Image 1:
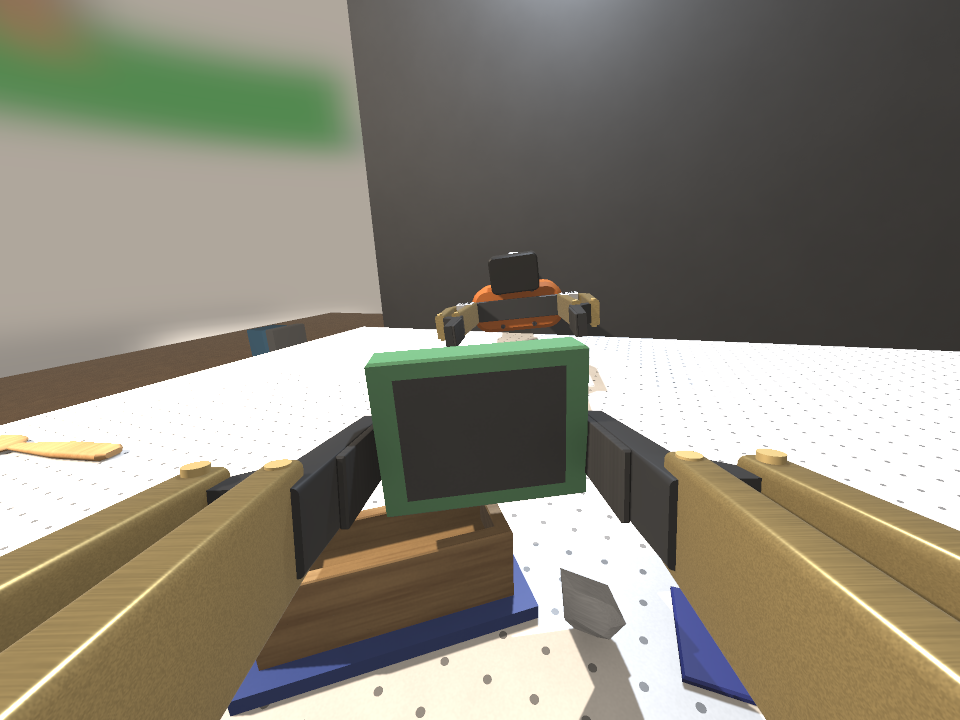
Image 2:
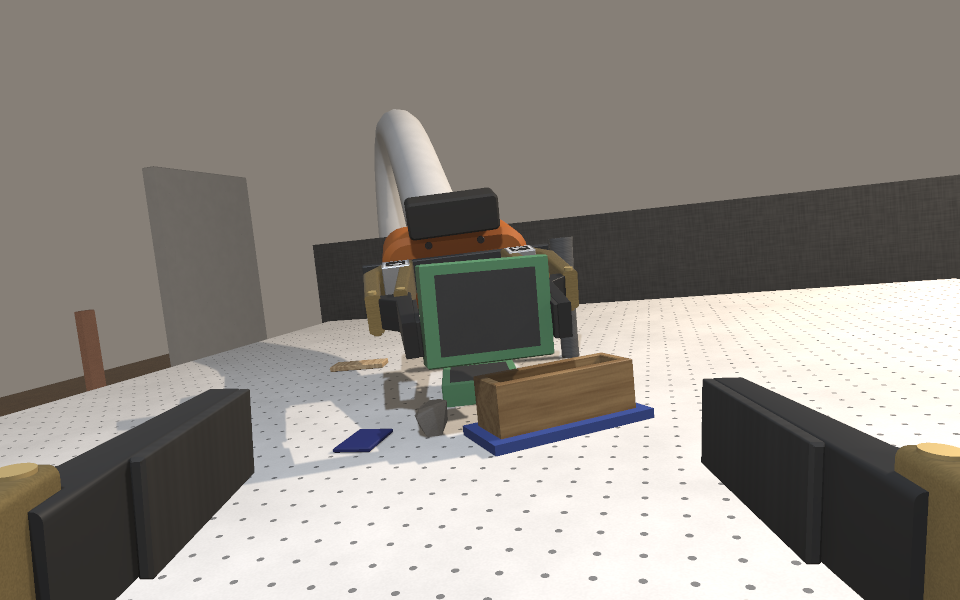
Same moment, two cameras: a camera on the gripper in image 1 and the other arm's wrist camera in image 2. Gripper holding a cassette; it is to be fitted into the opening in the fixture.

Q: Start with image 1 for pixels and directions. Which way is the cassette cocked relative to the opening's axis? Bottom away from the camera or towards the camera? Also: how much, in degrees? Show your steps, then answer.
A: Bottom at x=486, y=493
30 mm back along its center line: x=481, y=405
If it were straight, that would be at x=482, y=405
The difference has a component of 0.0 px towards the camera
At about 1.4 px/mm, that's 0.0 / 1.4 = 0.0 mm
Its rear end leans asin(0.0 / 30) = 0° that way
Final answer: 0 degrees
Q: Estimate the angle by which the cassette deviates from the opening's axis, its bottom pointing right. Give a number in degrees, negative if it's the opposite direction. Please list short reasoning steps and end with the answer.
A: Bottom at x=486, y=493
30 mm back along its center line: x=481, y=405
If it were straight, that would be at x=482, y=405
The difference has a component of 1.9 px left
At about 3.38 px/mm, that's 1.9 / 3.38 = 0.6 mm
Its rear end leans asin(0.6 / 30) = 1° that way, so its bottom points right
Final answer: 1
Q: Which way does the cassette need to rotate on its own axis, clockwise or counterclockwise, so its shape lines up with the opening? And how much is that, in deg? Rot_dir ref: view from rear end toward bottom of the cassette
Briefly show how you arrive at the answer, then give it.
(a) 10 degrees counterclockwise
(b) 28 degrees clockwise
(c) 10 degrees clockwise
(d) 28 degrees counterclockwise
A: Across its bottom, its midline runs from x=392, y=504 to x=575, y=482
Matched to the opening, that would run from x=392, y=515 to x=569, y=473
So it's rolled about 10° clockwise
Final answer: a
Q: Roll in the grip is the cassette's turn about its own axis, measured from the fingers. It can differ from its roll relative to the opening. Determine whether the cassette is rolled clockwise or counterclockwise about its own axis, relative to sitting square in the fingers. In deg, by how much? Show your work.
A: Across its bottom, its midline runs from x=392, y=504 to x=575, y=482
Square in the fingers, that would run from x=394, y=498 to x=579, y=488
So it's rolled about 6° counterclockwise
Final answer: 6 degrees counterclockwise
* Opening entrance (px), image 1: x=386, y=530
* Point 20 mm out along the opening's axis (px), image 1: x=379, y=473
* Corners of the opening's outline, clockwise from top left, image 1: x=277, y=535, x=479, y=492, x=494, y=525, x=262, y=581
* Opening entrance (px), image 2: x=553, y=367
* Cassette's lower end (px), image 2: x=489, y=360
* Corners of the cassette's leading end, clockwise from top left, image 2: x=425, y=365, x=544, y=351, x=552, y=354, x=429, y=370
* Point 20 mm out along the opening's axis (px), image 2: x=549, y=326
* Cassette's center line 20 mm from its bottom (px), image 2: x=485, y=317
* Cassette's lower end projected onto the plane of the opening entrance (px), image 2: x=491, y=377
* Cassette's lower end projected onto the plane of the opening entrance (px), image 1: x=487, y=515
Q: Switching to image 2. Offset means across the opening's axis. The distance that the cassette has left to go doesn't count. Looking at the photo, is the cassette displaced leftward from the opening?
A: Yes
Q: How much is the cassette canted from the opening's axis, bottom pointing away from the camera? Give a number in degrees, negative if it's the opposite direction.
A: 0
